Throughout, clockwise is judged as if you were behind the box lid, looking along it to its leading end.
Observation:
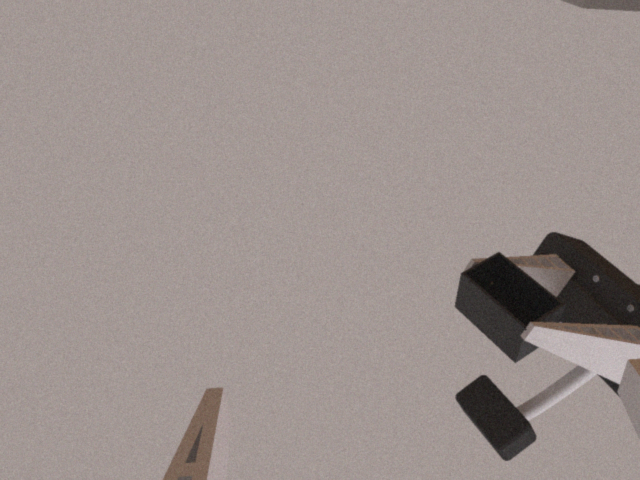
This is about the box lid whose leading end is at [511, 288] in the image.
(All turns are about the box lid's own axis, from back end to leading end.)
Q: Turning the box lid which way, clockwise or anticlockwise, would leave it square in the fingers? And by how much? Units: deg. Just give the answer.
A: anticlockwise, 13 deg
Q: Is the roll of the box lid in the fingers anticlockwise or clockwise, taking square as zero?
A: clockwise
